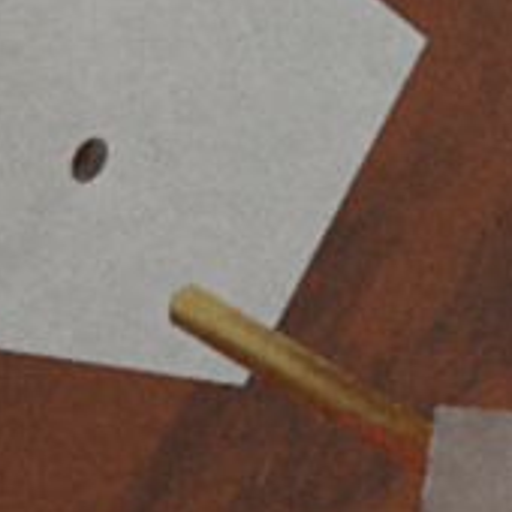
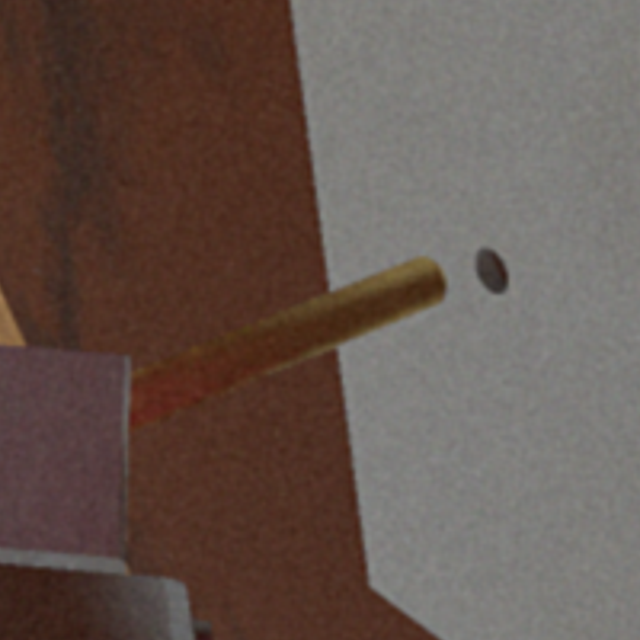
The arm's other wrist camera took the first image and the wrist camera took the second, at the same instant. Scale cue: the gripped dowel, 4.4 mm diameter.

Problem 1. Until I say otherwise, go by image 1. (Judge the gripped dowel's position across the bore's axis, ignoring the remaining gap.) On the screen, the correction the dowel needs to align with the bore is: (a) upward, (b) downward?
(a) upward
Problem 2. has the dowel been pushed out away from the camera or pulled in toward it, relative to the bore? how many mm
pushed out away from the camera, 7 mm
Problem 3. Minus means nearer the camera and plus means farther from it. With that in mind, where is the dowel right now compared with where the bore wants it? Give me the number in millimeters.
+7 mm
